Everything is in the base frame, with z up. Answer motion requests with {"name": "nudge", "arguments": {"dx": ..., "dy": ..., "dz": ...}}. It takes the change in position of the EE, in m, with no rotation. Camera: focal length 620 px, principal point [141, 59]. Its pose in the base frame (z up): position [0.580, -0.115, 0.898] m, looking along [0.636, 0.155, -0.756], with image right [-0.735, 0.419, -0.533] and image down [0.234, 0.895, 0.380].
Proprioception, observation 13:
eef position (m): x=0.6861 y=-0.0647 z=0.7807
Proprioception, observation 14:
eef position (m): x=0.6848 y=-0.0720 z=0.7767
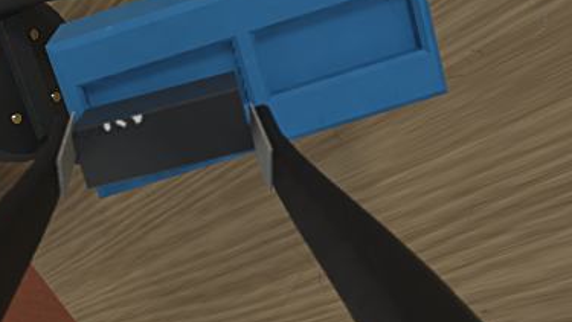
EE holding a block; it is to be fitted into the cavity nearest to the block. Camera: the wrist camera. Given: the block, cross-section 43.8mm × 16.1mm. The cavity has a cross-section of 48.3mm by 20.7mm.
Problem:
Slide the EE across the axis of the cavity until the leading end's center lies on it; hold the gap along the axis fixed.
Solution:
{"name": "nudge", "arguments": {"dx": -0.0013, "dy": -0.0011, "dz": -0.0009}}

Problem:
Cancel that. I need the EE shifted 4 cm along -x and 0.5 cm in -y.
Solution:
{"name": "nudge", "arguments": {"dx": -0.0400, "dy": -0.0050, "dz": 0.0000}}

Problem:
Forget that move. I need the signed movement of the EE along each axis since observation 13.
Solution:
x=-0.0013 y=-0.0073 z=-0.0040
